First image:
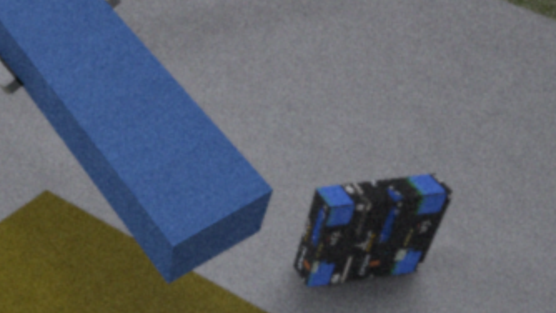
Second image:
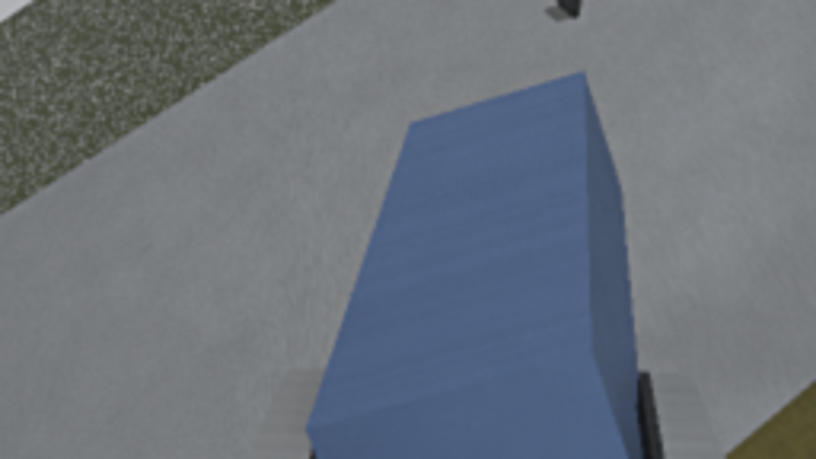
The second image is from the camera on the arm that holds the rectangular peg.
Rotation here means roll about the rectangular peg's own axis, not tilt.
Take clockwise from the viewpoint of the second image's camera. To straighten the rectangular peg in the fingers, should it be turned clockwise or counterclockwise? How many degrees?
19° clockwise
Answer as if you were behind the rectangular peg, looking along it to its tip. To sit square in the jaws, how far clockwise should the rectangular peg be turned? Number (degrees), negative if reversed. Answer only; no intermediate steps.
+19
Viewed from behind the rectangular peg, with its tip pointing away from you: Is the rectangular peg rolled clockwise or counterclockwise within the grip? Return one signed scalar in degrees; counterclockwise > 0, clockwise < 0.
+19
